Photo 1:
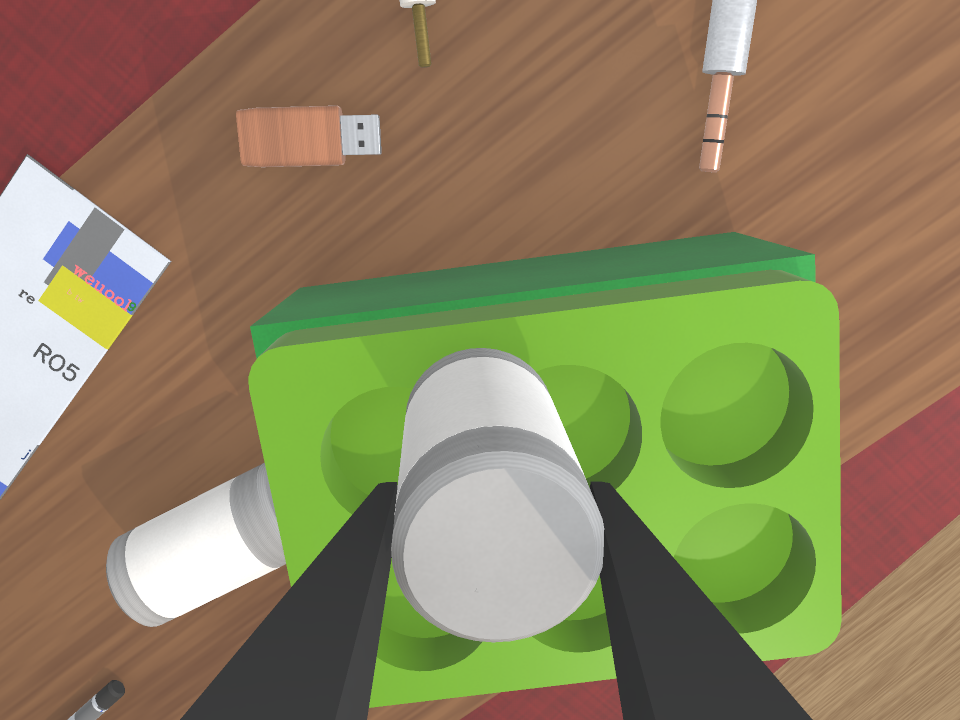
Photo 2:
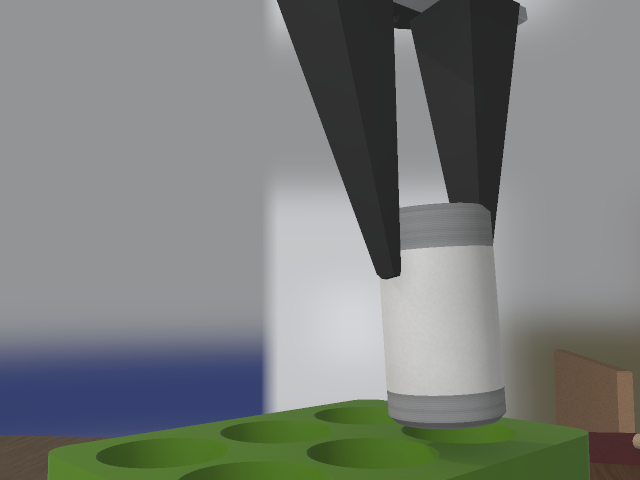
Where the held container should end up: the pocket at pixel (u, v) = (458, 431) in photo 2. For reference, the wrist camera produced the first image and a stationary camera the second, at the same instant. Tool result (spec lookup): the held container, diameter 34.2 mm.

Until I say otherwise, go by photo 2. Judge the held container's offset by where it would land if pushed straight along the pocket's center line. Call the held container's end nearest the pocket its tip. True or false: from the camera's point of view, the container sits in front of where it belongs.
True

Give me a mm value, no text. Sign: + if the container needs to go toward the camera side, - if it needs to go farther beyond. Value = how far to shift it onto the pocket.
-24
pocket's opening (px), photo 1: (396, 459)
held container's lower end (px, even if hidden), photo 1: (479, 415)
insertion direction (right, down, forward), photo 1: [-0.02, -0.25, 0.97]
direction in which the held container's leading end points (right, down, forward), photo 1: [-0.05, -0.29, 0.96]
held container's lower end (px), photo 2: (447, 418)
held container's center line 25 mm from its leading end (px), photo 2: (440, 333)
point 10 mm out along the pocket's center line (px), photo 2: (458, 400)
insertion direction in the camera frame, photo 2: [0.01, 1.00, -0.09]
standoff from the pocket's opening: 8 mm
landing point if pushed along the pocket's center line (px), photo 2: (447, 447)
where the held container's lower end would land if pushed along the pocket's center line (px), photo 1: (478, 405)
